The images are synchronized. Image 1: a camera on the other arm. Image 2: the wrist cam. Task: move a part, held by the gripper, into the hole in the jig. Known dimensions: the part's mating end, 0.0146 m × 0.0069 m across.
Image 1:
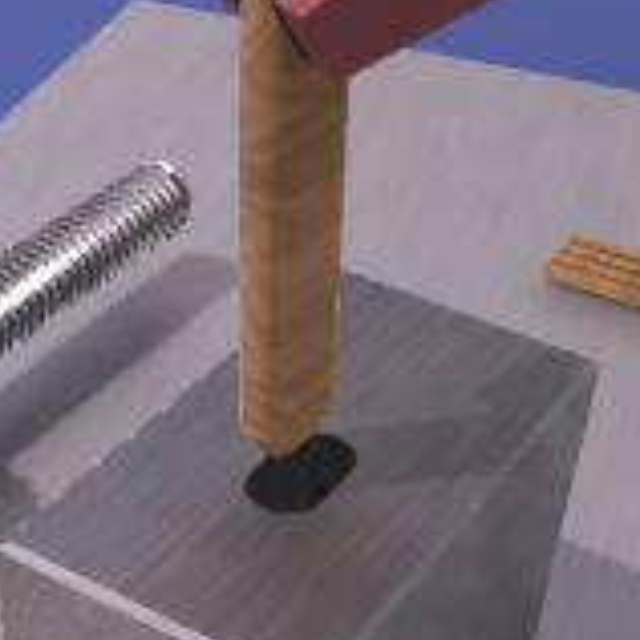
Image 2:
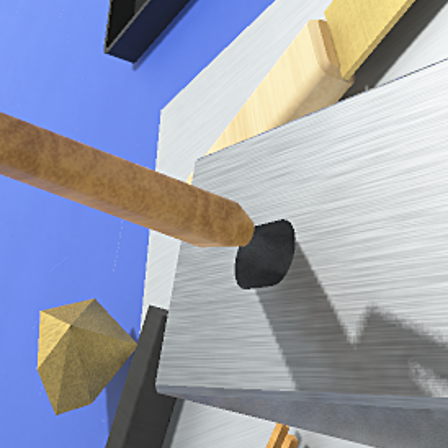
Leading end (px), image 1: [287, 437]
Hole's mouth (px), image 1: [301, 471]
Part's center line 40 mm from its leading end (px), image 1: [293, 129]
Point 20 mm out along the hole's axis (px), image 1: [313, 336]
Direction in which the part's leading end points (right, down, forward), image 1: [-0.01, 0.76, 0.65]
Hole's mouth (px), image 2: [263, 254]
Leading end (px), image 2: [239, 233]
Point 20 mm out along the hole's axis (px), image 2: [147, 219]
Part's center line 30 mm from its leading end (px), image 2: [63, 167]
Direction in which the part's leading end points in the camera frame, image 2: [0.89, 0.37, 0.25]
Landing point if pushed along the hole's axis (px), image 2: [264, 241]
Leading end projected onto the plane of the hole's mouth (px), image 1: [285, 466]
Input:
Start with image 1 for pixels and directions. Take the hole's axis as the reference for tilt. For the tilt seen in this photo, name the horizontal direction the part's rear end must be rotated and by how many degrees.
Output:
Right, 3°
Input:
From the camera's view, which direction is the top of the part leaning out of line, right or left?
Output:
Left
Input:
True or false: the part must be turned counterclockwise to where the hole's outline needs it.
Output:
True
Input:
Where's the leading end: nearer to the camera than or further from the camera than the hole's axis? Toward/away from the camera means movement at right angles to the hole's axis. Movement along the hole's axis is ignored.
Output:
Further
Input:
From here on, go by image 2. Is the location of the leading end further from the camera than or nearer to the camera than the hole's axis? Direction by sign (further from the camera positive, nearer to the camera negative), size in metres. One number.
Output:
0.0008
